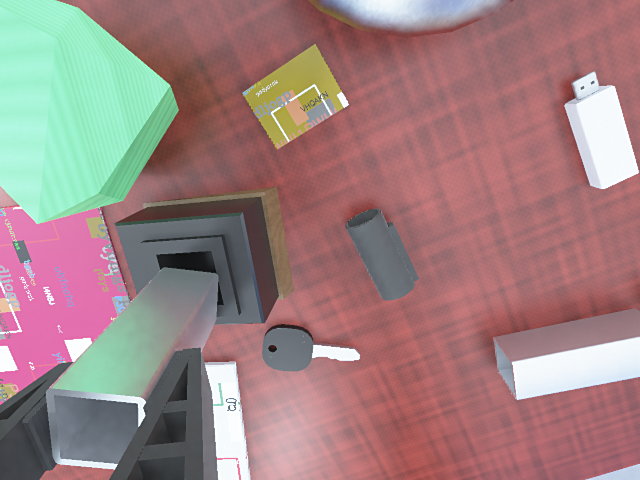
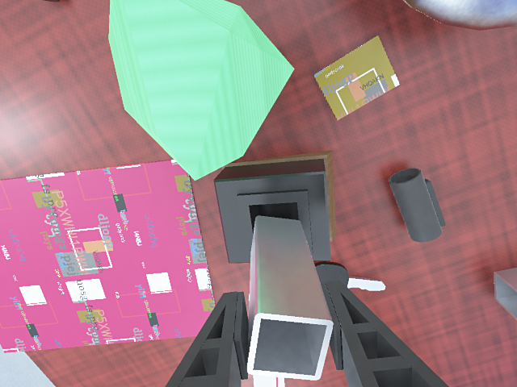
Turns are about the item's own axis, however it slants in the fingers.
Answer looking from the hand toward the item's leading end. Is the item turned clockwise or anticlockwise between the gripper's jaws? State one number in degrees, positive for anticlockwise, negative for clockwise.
-15
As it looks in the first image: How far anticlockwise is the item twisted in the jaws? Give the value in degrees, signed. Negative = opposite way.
-15
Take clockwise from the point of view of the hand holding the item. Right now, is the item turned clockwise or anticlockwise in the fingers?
clockwise
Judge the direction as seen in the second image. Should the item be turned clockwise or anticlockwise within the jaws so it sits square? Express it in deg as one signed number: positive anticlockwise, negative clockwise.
+15
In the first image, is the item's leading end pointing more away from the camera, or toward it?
away
